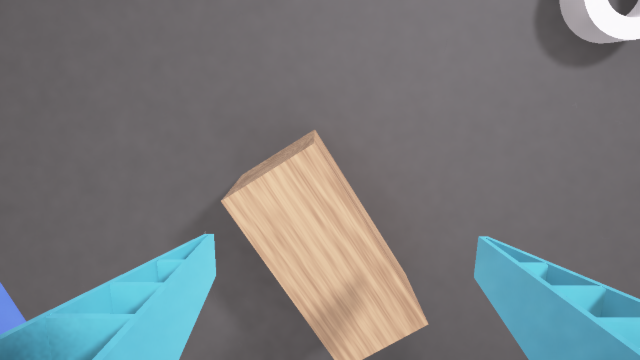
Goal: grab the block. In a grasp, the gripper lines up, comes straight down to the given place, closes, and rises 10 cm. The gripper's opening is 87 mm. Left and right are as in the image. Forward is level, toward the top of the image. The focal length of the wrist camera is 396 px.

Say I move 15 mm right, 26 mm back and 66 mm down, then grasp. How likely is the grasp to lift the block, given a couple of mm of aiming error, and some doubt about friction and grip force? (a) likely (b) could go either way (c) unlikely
c
